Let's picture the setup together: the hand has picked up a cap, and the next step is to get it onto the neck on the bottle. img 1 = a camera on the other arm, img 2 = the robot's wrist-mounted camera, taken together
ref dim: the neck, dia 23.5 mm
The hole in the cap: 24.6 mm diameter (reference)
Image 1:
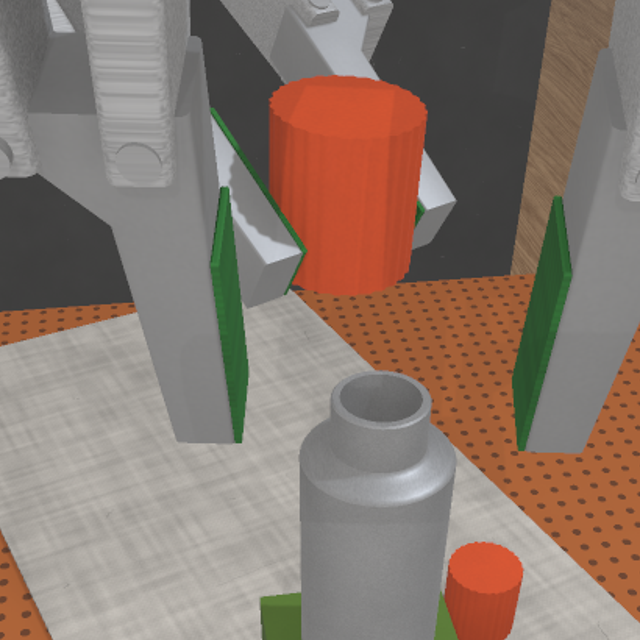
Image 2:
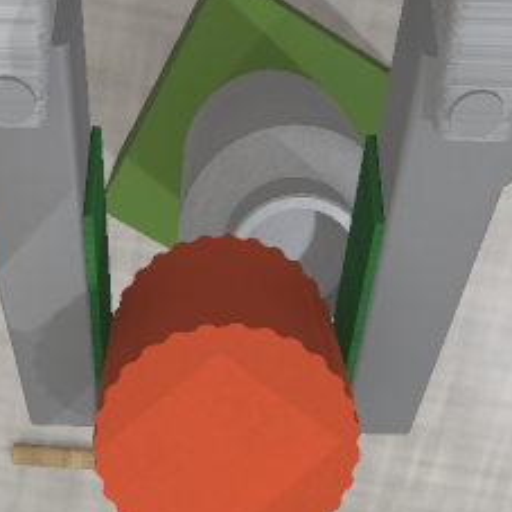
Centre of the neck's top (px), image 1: [381, 397]
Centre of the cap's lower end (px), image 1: [339, 258]
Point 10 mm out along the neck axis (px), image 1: [383, 360]
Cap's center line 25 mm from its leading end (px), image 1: [347, 132]
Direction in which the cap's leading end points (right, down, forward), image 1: [-0.07, 0.69, 0.72]
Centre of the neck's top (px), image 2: [297, 271]
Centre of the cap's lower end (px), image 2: [221, 343]
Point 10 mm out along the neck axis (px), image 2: [302, 289]
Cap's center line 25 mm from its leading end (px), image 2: [225, 430]
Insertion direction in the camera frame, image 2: [0.01, -0.49, 0.87]
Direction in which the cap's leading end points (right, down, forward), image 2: [0.00, -0.53, 0.85]
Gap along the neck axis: 38.2 mm
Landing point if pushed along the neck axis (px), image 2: [217, 263]
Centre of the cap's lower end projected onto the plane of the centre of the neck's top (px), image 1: [336, 414]

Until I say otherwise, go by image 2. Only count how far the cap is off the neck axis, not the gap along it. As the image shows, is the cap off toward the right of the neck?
No

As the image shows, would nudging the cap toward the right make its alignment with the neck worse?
No

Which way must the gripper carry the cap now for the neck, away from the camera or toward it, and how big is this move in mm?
Away from the camera, 3.4 mm.

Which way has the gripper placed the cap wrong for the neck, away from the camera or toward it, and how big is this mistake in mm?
Toward the camera, 3.4 mm.

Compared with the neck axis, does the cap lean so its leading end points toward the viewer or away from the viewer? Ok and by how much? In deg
Toward, 3°

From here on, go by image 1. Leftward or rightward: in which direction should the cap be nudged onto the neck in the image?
Rightward

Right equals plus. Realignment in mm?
10.1 mm
